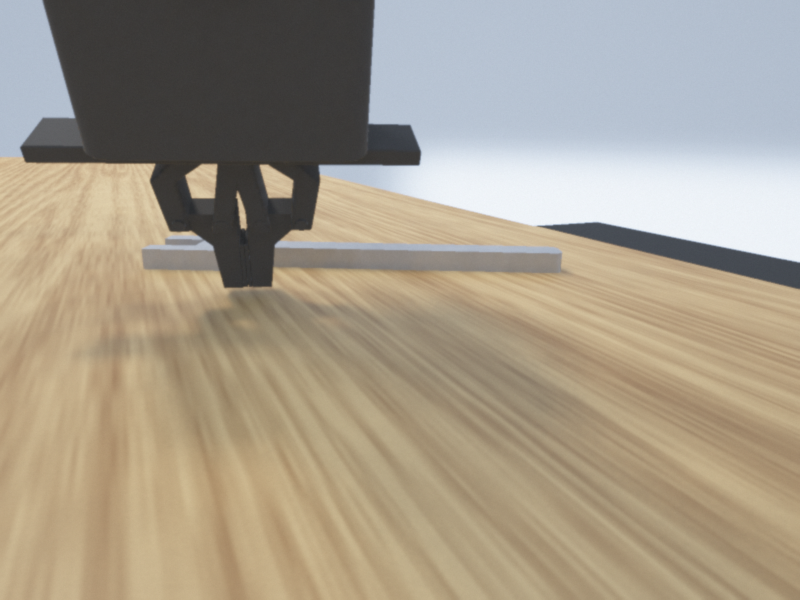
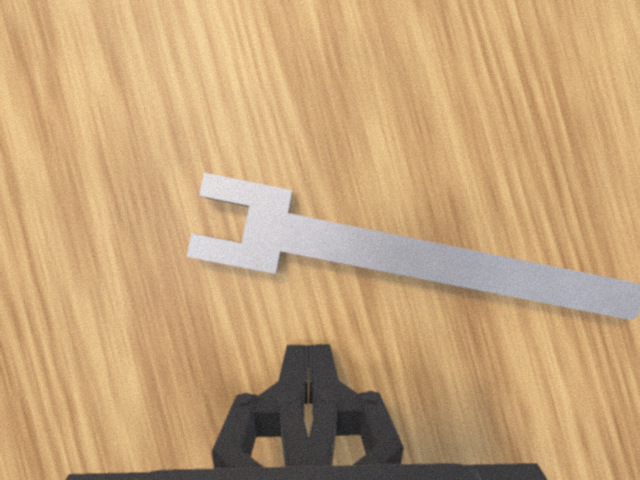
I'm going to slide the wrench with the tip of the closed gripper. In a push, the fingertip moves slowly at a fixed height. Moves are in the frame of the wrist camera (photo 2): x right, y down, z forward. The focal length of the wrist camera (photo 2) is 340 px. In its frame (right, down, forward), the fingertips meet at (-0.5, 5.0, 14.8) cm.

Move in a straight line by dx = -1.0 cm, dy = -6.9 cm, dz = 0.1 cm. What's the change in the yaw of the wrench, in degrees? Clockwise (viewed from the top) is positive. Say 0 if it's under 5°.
17
